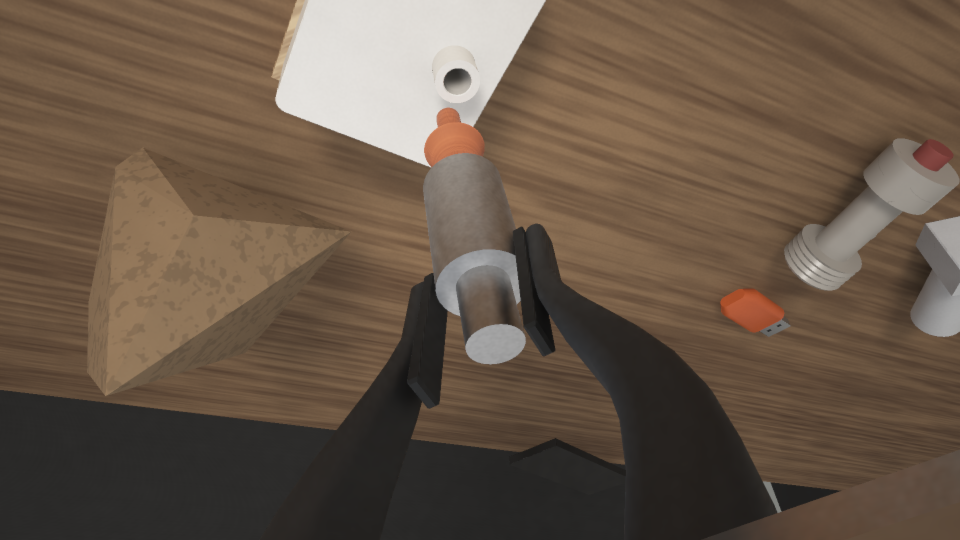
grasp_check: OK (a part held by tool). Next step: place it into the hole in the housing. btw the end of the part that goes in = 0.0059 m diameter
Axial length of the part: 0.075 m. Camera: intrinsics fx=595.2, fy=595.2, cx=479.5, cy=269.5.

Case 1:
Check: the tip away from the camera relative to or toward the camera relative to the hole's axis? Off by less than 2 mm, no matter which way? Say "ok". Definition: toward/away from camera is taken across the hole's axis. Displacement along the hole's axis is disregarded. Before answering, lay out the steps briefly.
Tip at (447, 117), hole at (457, 82)
Gap along the axis ≈ 0.1 mm
Pushed straight in, it lands at (447, 117)
Its miss has a component of 32.1 px away from the camera
Scale that way ≈ 3.75 px/mm
Offset = 32.1 / 3.75 = 8.6 mm
So: Away
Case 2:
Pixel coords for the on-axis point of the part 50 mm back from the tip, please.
(474, 246)
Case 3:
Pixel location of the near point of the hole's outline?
(454, 69)
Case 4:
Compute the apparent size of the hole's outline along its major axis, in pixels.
28 px
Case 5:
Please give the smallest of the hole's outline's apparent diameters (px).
26 px
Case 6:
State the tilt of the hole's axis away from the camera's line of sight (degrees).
26 degrees
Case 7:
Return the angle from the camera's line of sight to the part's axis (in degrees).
29 degrees
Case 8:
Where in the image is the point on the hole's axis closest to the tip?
(457, 82)
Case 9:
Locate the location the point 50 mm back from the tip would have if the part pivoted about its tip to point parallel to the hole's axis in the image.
(474, 246)
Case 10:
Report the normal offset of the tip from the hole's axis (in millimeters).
9.6 mm
